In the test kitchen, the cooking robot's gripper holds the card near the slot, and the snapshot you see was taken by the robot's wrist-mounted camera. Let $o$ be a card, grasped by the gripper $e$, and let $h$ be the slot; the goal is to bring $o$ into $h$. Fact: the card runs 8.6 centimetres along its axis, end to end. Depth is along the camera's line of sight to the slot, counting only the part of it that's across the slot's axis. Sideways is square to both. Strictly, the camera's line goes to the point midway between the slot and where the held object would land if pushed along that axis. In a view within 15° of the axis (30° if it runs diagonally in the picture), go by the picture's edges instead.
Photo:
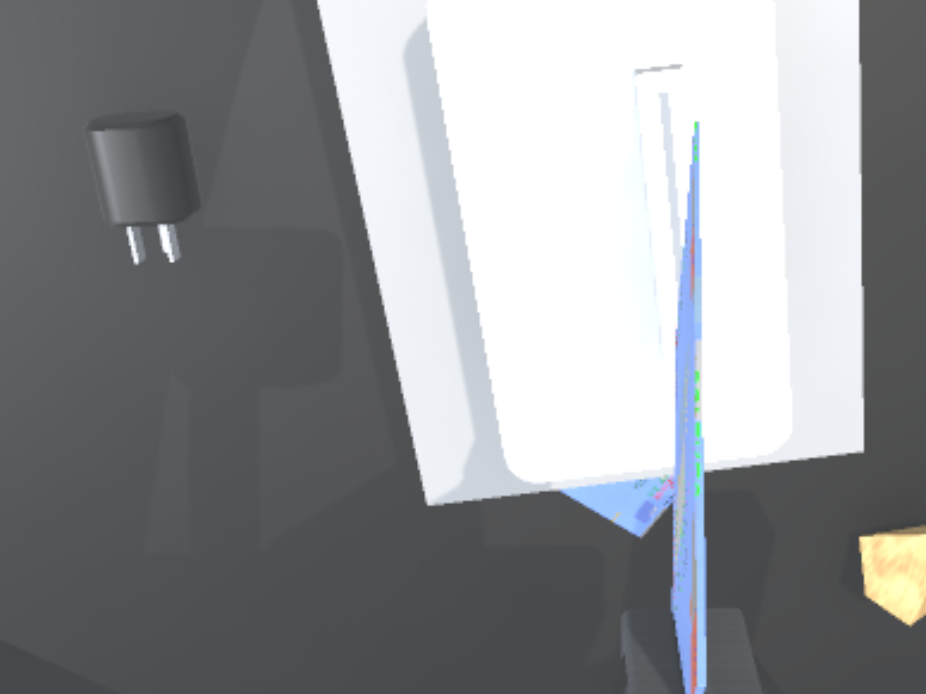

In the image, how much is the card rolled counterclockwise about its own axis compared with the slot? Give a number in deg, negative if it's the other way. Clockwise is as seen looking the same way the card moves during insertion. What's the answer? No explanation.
-6
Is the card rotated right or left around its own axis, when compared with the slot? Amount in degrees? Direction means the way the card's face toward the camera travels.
6° right
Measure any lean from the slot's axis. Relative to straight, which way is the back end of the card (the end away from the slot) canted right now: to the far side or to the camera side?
Far side
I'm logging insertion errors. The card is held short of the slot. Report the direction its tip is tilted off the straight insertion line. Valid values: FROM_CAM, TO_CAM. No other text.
TO_CAM
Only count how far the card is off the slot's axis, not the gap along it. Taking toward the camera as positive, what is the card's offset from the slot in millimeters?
2.9 mm
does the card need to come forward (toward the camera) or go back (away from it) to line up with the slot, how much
back, 2.9 mm
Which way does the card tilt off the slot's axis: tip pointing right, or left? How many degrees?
18° right
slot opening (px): [676, 231]
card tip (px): [686, 239]
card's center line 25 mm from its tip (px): [685, 349]
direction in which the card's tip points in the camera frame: [0.08, -0.76, 0.65]
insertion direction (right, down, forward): [-0.03, -0.35, 0.94]
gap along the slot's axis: 15.7 mm
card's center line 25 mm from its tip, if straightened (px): [709, 286]
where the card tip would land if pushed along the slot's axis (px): [674, 216]
